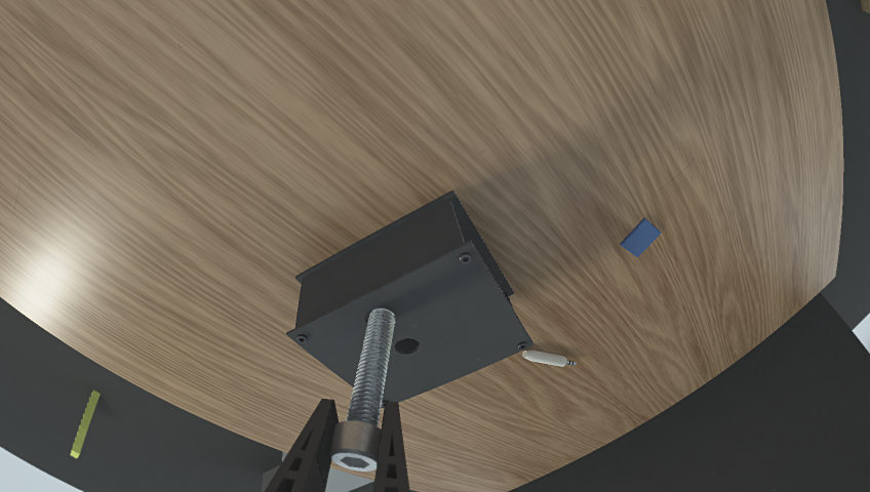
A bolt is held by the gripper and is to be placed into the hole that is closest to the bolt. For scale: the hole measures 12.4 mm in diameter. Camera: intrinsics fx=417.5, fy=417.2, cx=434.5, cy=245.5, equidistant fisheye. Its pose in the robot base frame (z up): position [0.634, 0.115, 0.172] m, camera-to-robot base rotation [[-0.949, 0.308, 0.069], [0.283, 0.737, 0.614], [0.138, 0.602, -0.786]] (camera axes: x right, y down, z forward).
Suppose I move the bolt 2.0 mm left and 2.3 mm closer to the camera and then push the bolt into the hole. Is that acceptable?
No. That move goes the wrong way. Swing the bolt's tail end 11° right, pivoting on its tip. Shift the bolt 2.0 mm left and 2.3 mm farther from the camera. Then guide it straight in.

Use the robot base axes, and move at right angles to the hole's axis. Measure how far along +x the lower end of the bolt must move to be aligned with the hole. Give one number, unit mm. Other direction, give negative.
2.7

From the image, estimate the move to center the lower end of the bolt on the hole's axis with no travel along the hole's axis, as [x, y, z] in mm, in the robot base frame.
[2.7, 1.5, 0.0]

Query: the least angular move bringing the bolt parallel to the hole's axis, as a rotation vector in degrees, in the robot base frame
[-3, -11, 0]
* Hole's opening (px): (378,318)
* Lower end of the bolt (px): (382,316)
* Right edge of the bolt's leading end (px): (395,317)
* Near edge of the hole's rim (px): (377,308)
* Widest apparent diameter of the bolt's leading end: 26 px
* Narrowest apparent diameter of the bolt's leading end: 17 px
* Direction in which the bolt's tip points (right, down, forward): [0.06, -0.61, 0.79]
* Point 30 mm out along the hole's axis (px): (381,371)
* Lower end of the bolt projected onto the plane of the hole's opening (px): (382,314)
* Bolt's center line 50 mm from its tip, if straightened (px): (390,413)
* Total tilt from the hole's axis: 11°
